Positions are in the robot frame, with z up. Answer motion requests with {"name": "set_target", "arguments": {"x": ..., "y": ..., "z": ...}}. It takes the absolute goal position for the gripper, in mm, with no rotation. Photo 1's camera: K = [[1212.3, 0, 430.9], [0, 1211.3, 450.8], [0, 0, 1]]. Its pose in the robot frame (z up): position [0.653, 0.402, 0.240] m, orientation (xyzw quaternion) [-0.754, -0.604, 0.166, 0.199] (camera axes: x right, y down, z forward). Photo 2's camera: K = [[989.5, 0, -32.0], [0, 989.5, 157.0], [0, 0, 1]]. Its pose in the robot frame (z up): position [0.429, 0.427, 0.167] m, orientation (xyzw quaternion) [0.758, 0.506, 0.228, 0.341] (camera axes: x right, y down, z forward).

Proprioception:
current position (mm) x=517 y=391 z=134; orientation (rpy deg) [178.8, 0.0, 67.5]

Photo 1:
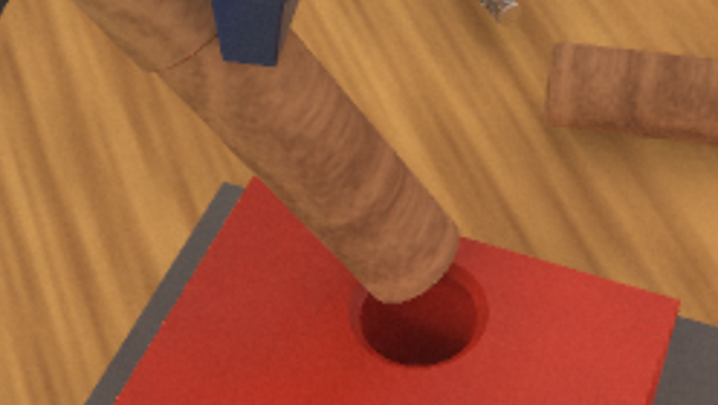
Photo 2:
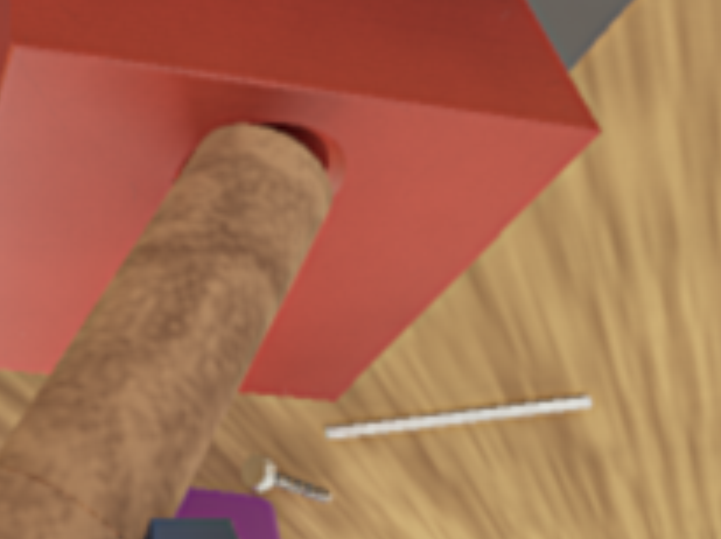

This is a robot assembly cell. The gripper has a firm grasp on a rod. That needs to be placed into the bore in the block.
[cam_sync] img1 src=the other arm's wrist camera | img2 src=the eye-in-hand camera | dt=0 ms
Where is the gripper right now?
x=517 y=391 z=134
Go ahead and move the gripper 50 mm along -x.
{"name": "set_target", "arguments": {"x": 467, "y": 391, "z": 134}}
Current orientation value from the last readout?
[178.8, 0.0, 67.5]
